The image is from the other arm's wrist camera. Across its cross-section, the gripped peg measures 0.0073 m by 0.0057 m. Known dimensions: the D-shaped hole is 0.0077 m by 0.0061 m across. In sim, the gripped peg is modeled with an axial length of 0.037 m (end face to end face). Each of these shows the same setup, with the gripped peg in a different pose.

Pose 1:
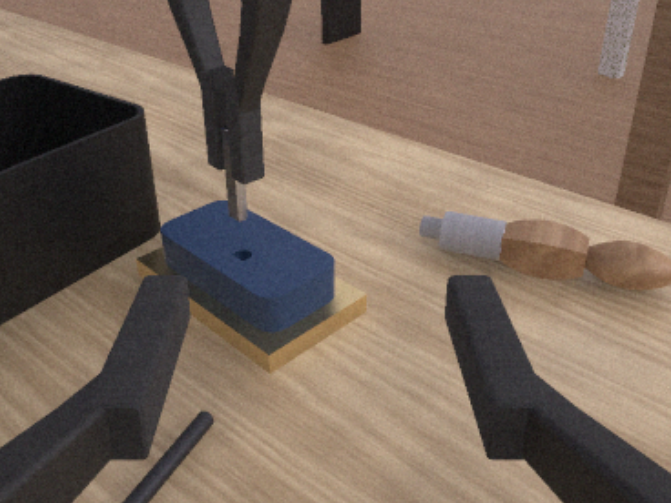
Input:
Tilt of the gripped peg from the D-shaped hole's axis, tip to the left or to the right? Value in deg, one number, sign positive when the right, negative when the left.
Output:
0
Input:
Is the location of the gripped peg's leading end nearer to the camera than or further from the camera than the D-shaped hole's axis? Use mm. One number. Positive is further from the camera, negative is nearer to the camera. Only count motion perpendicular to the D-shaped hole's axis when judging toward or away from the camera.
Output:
-0.1
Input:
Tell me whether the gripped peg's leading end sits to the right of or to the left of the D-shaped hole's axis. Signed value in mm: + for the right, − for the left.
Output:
-0.1
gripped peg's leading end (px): (238, 217)

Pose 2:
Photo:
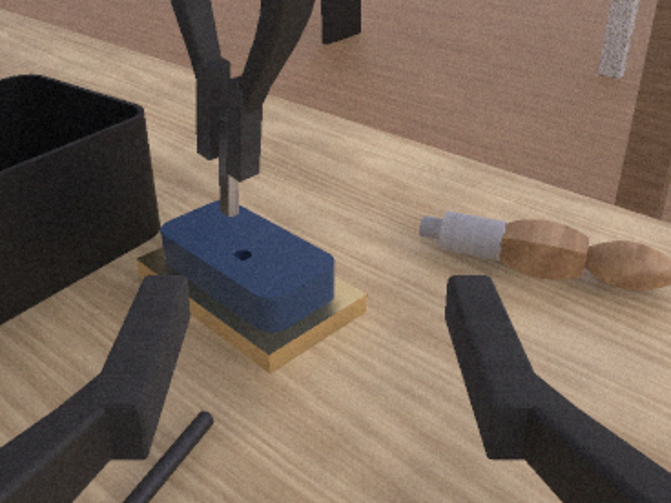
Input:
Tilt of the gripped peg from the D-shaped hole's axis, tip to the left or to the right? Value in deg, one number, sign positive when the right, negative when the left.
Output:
-4
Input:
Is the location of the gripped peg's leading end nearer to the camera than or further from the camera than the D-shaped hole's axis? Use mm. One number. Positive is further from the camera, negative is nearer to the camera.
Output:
-2.3
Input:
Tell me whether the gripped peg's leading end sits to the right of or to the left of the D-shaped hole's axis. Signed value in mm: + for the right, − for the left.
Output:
-3.5
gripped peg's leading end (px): (228, 213)

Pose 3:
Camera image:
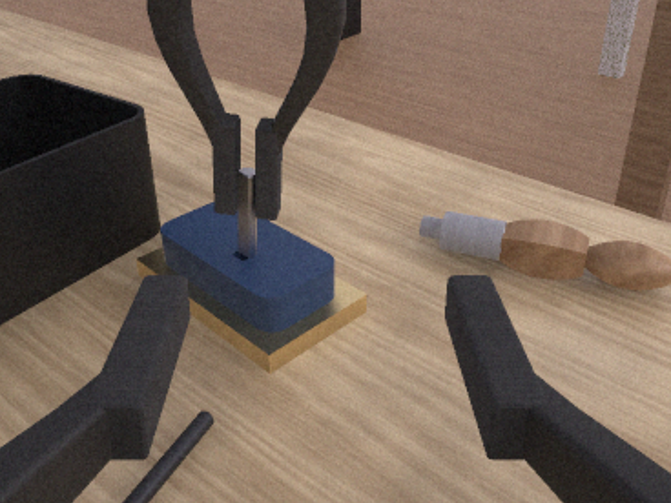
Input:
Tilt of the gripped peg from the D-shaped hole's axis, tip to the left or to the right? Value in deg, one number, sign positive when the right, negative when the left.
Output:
-3
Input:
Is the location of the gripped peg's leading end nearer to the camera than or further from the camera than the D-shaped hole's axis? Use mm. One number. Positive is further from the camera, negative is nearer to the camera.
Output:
-3.1
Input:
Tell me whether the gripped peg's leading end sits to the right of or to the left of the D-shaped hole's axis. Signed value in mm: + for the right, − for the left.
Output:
2.4
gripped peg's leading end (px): (247, 253)

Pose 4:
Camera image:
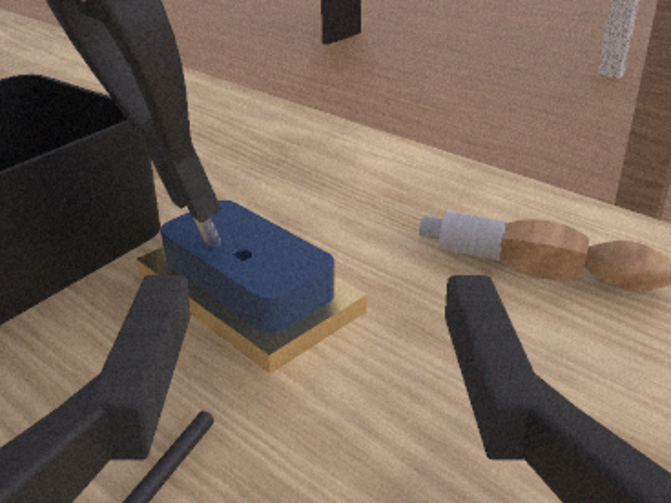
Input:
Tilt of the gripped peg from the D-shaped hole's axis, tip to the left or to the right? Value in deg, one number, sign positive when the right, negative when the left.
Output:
16
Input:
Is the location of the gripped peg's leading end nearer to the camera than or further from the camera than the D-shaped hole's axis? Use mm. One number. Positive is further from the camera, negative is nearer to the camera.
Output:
7.3
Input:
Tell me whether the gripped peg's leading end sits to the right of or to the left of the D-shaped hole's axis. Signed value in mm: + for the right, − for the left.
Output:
-10.8
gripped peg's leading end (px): (213, 244)

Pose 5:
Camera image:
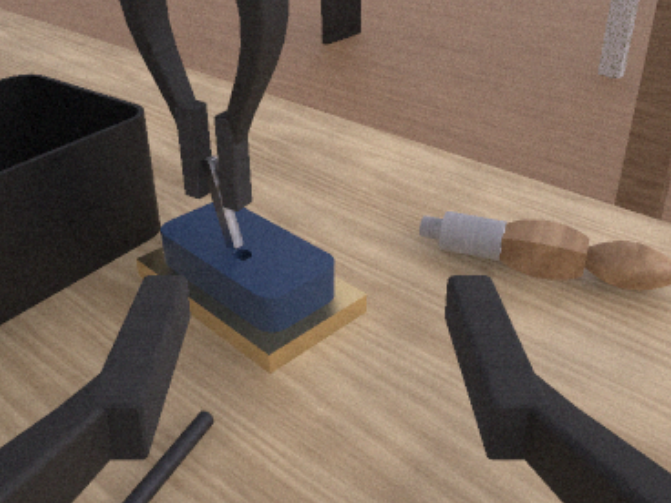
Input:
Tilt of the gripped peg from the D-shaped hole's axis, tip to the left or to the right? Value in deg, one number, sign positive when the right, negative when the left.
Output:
11
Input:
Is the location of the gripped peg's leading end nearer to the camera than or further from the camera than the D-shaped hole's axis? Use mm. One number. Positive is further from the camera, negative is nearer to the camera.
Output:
2.7
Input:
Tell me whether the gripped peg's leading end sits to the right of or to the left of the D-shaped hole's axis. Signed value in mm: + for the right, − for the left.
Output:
-2.2
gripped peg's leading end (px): (235, 246)

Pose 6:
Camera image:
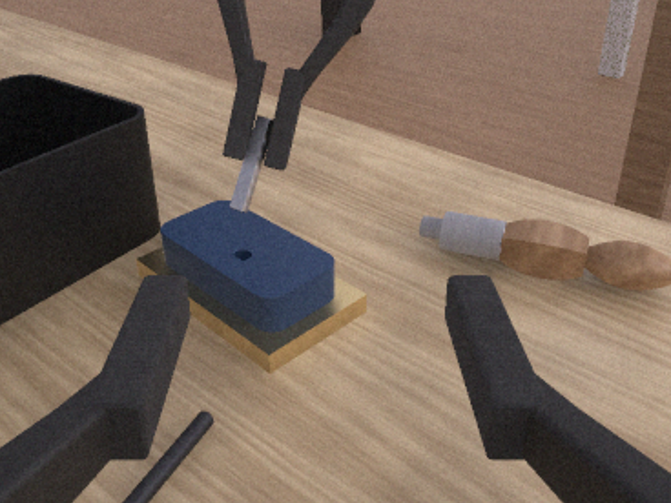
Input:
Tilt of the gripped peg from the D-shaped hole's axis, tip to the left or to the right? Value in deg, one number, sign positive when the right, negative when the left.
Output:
-21
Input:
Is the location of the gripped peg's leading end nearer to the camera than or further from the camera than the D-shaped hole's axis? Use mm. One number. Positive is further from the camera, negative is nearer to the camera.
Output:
1.4
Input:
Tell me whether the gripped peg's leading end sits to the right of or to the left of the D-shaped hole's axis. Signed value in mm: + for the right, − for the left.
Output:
0.1
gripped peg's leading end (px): (238, 210)

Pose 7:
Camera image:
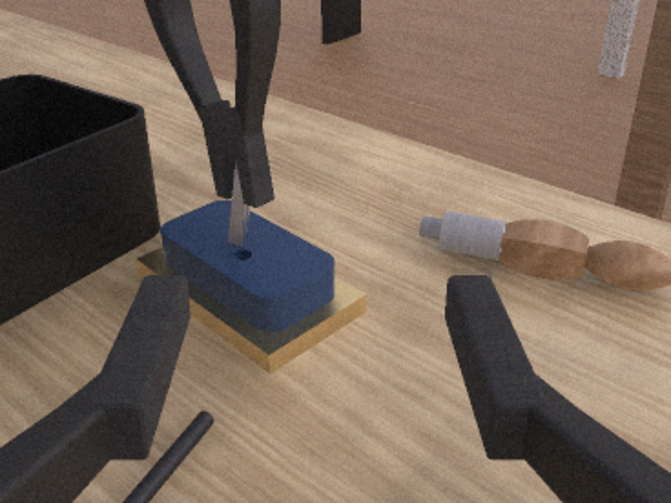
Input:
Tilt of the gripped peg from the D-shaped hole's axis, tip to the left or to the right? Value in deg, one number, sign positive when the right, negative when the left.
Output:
-9
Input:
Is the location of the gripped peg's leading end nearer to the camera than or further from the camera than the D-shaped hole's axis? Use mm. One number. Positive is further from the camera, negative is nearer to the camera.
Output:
4.6
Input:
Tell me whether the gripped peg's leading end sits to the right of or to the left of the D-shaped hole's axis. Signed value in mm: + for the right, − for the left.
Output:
-1.4
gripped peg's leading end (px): (236, 243)

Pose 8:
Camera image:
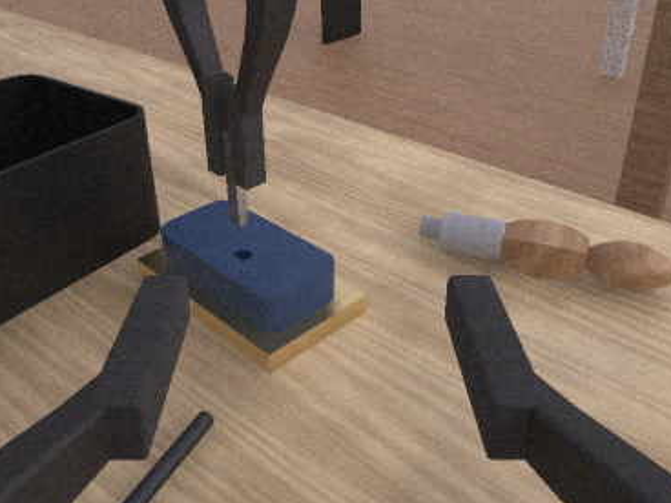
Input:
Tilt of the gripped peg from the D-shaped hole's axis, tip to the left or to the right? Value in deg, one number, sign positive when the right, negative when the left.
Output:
0
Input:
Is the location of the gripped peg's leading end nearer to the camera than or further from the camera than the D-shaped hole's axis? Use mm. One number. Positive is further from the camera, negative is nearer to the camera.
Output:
0.0
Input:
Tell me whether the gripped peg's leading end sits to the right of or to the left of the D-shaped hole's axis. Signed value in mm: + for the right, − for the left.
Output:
0.0
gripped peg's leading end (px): (238, 222)
